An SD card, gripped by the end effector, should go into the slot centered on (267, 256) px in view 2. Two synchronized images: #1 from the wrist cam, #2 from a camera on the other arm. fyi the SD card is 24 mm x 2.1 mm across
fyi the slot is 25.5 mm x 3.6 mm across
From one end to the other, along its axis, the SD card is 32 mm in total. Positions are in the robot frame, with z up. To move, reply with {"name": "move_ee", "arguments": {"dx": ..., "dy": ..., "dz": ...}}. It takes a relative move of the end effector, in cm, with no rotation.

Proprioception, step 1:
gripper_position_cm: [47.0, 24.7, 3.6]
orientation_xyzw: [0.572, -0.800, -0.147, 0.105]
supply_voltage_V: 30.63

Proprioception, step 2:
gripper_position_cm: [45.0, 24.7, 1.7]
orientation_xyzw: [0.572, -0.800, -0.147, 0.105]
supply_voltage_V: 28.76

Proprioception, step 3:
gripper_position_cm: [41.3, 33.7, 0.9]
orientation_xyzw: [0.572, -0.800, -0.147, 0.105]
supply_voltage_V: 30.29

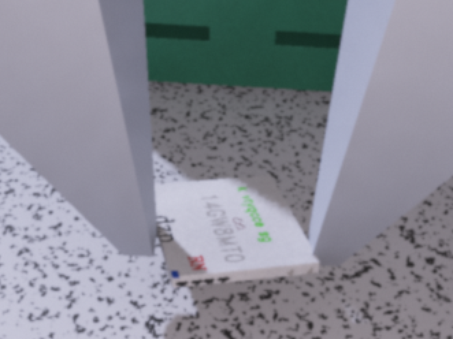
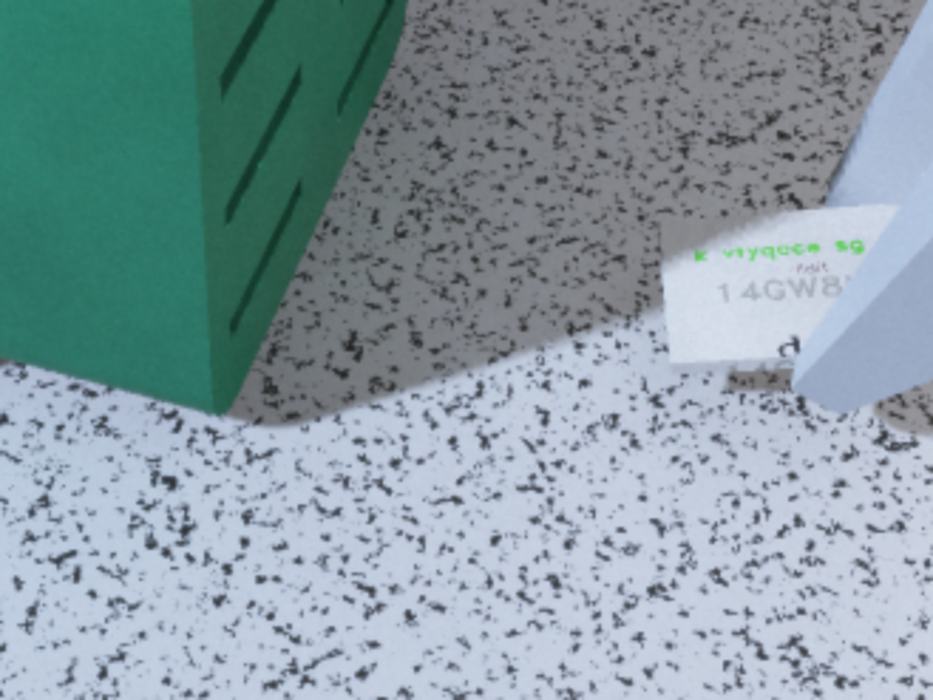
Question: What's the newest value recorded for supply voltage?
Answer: 30.29 V

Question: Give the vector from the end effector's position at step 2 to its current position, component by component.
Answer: [-3.7, 9.0, -0.8]
